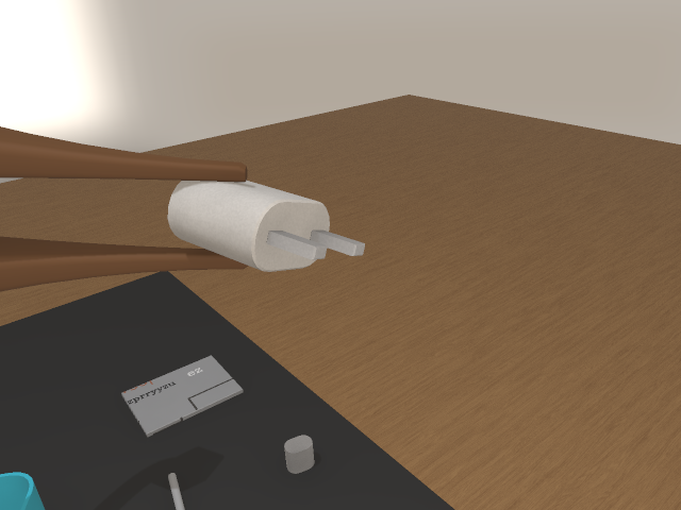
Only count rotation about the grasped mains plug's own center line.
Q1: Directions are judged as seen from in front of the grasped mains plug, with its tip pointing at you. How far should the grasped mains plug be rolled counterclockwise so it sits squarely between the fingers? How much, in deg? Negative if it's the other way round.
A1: 18
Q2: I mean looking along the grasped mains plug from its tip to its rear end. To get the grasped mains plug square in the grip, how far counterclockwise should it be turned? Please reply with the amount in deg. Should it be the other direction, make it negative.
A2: 18
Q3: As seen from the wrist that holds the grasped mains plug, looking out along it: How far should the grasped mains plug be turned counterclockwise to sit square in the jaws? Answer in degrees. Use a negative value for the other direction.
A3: -18
